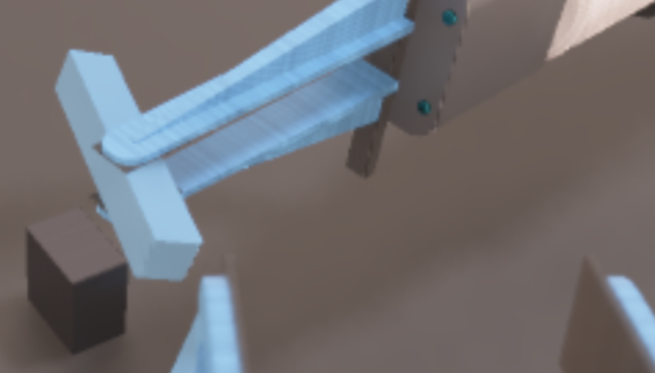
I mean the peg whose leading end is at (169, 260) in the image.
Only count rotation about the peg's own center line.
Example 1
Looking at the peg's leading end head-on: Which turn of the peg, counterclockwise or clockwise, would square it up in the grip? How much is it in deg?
counterclockwise, 16.2°
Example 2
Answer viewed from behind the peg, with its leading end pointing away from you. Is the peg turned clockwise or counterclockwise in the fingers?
counterclockwise
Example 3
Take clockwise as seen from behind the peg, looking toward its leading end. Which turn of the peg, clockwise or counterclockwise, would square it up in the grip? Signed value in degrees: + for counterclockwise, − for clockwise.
-16.2
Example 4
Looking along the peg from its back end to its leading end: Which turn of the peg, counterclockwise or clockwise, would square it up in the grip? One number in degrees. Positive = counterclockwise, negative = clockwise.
-16.2
